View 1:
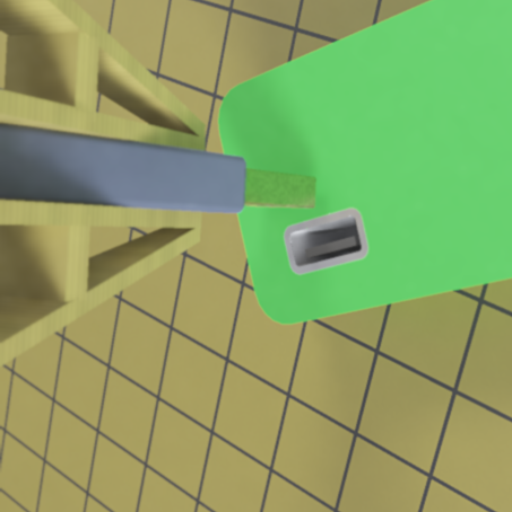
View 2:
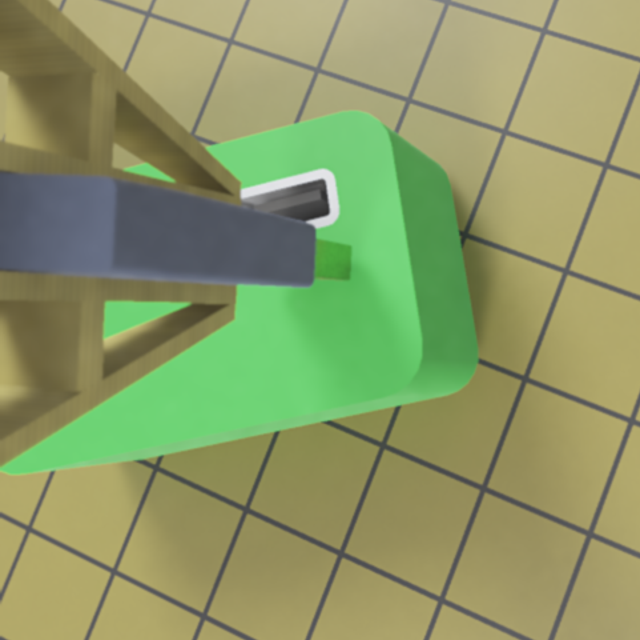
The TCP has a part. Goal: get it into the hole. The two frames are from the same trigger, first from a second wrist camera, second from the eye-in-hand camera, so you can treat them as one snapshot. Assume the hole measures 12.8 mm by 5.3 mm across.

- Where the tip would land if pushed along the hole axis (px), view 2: (313, 263)
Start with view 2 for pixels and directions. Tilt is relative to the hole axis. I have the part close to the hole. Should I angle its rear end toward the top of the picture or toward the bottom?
Top
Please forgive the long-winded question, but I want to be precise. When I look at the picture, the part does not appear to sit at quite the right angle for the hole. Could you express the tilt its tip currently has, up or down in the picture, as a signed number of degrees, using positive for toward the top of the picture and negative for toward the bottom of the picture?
+4°
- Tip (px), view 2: (305, 261)
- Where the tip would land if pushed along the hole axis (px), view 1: (297, 192)
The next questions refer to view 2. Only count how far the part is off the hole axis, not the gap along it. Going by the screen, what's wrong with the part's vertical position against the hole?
It's low
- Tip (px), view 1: (288, 192)
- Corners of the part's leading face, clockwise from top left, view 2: (260, 241), (353, 245), (351, 281), (258, 277)
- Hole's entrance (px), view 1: (325, 241)
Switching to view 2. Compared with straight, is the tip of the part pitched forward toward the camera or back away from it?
The tip is pitched back away from the camera.
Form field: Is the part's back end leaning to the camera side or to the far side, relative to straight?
The back end leans 7° to the camera side.
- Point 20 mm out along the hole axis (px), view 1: (203, 257)
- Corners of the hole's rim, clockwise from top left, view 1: (289, 233), (354, 214), (362, 250), (296, 267)
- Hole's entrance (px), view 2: (284, 207)
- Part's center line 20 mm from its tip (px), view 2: (202, 247)
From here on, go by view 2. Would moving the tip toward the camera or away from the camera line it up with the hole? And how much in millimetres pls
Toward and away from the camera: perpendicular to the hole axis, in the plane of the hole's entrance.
7 mm away
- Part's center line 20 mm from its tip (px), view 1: (144, 179)
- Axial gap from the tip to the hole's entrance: 2 mm
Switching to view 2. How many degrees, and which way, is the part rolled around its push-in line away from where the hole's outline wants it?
14° clockwise.
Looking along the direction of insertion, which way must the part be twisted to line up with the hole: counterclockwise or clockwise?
counterclockwise
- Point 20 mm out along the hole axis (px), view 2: (162, 160)
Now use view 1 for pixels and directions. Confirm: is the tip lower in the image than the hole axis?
No
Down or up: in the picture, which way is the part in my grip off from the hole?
up
